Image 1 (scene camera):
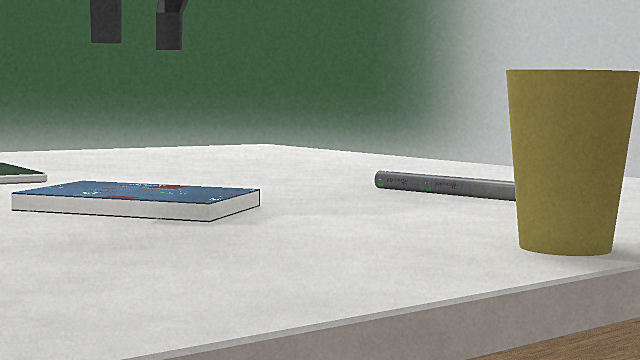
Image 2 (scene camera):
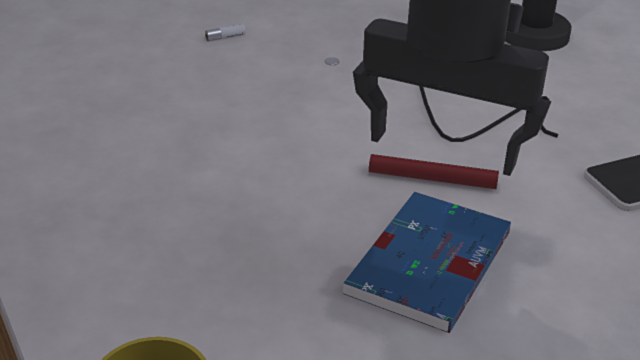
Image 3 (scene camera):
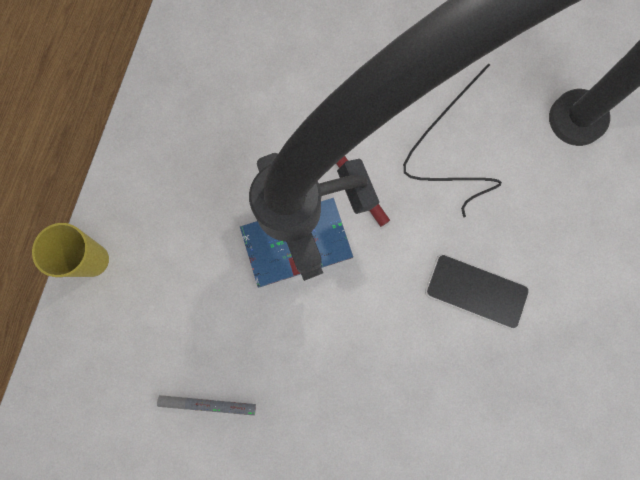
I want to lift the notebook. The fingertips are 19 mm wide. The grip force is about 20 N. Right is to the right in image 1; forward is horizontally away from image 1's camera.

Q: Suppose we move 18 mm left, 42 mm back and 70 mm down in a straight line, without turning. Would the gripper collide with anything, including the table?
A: No
